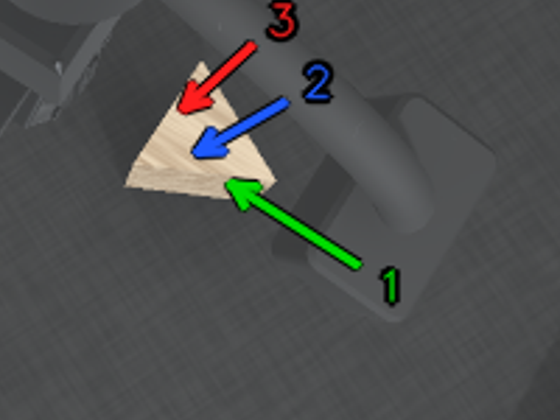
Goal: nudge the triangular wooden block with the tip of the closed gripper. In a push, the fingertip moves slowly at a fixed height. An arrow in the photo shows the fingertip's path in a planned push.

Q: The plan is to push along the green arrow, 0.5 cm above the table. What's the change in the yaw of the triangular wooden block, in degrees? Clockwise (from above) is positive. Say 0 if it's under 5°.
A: 0
